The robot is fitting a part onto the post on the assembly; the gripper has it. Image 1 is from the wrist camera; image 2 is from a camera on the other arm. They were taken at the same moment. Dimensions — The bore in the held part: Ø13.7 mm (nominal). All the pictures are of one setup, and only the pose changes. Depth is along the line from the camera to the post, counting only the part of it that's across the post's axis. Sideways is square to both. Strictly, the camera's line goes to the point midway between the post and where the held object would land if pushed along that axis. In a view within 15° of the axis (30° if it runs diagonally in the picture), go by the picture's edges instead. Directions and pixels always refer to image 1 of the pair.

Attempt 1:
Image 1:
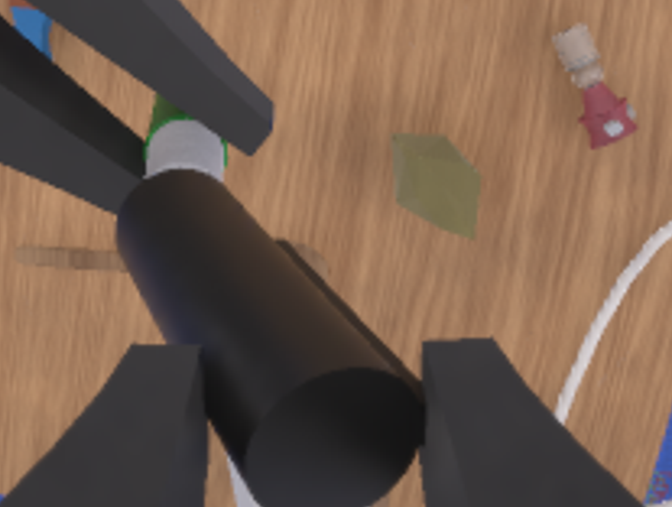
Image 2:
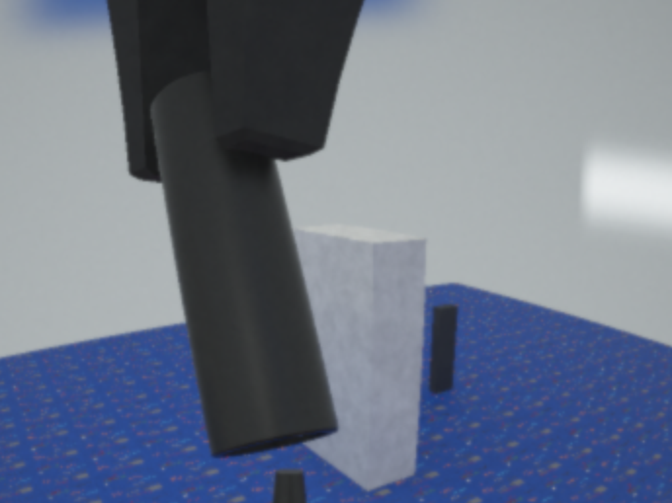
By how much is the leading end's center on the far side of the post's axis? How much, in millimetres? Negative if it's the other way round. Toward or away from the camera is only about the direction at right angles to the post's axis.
-2
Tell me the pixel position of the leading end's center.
(176, 227)
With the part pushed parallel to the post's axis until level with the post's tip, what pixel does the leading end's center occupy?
(178, 216)

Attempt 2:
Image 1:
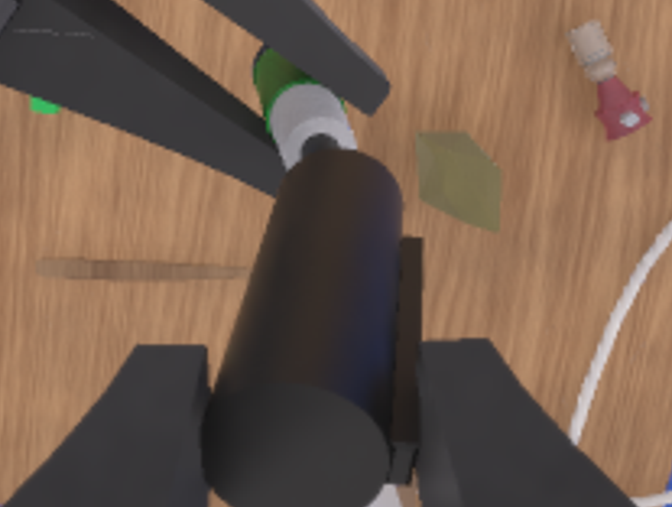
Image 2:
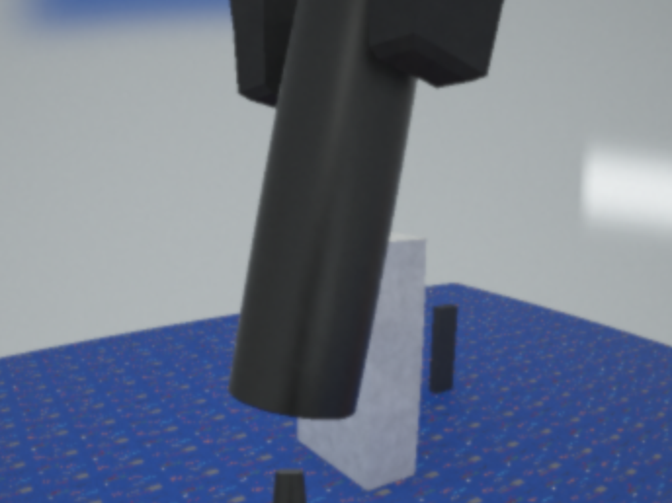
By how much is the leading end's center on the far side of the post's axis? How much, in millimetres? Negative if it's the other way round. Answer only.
0
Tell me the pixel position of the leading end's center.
(339, 205)
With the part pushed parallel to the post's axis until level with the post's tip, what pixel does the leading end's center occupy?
(330, 181)

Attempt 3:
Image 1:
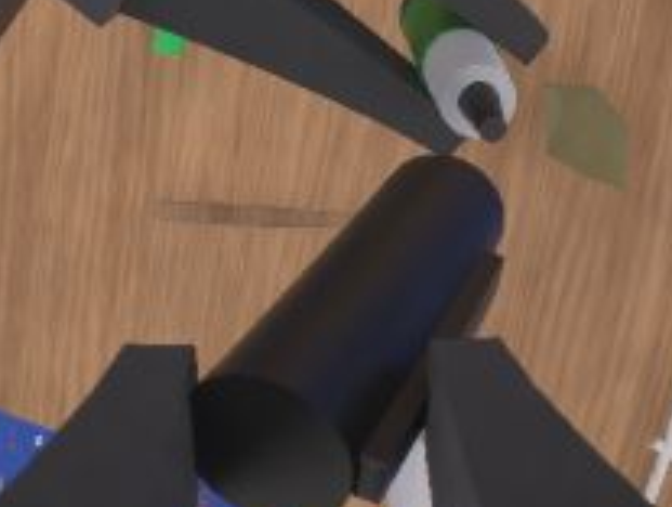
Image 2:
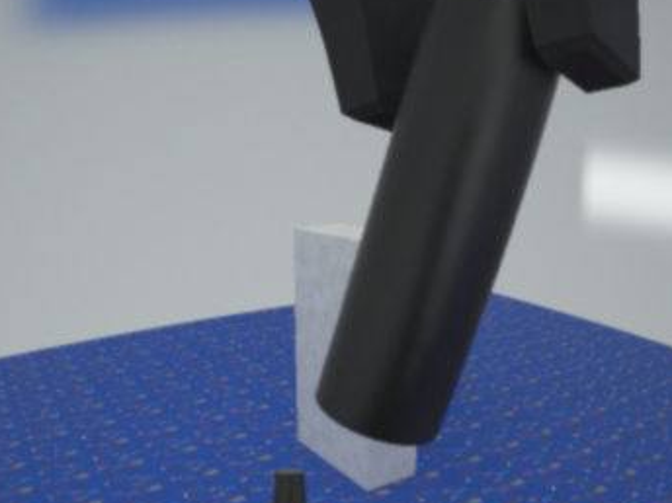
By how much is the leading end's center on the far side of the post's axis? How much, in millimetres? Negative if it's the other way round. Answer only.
5
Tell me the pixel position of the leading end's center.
(442, 212)
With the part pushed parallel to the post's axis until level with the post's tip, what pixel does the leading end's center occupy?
(435, 189)

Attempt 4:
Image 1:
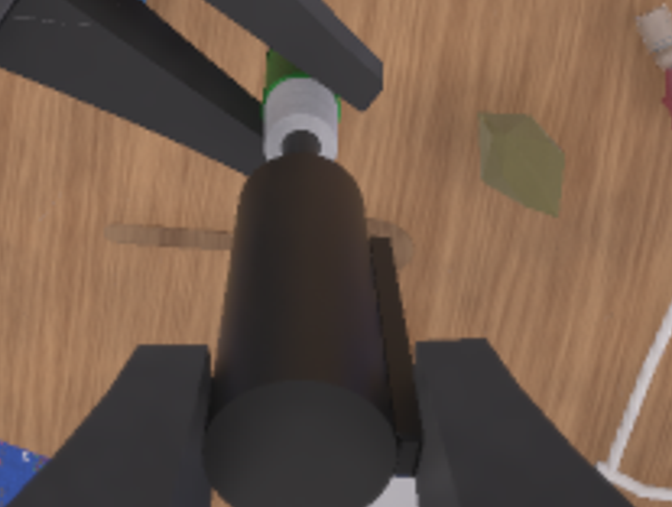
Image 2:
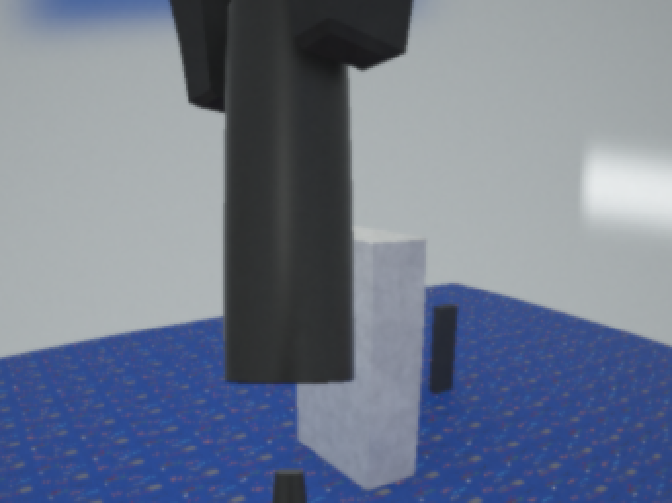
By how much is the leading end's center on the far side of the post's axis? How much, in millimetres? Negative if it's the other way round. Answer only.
0
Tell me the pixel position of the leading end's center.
(300, 210)
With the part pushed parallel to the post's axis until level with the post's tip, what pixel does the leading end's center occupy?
(301, 176)
